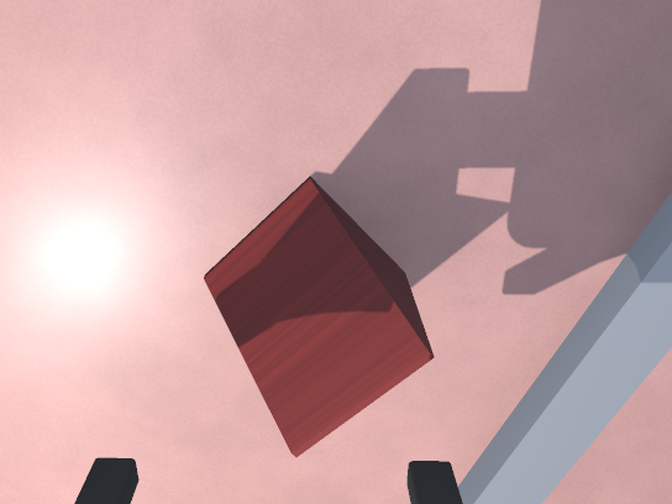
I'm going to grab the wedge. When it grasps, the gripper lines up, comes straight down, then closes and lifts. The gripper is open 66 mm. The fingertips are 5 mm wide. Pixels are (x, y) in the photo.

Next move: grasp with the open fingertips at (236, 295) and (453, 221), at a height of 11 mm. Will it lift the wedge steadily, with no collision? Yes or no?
No
